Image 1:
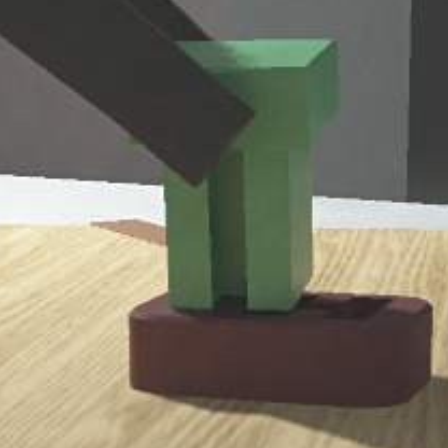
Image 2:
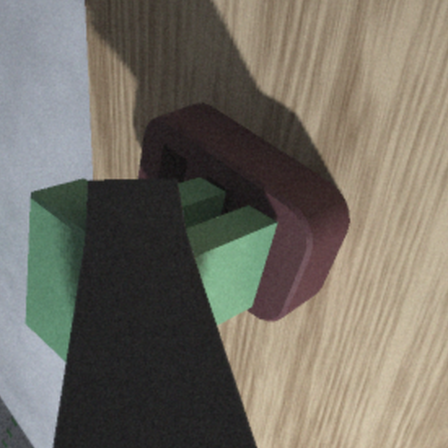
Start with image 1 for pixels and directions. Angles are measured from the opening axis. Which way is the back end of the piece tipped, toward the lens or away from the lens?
Toward the lens
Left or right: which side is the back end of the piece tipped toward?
Left
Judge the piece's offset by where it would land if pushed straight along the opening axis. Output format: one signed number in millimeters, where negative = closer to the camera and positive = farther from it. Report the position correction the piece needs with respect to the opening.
-5.1
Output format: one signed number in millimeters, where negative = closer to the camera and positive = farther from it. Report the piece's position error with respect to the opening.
5.1
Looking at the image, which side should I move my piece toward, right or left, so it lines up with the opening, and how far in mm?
Right, 19.1 mm
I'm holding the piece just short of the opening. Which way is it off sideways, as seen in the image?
Left.
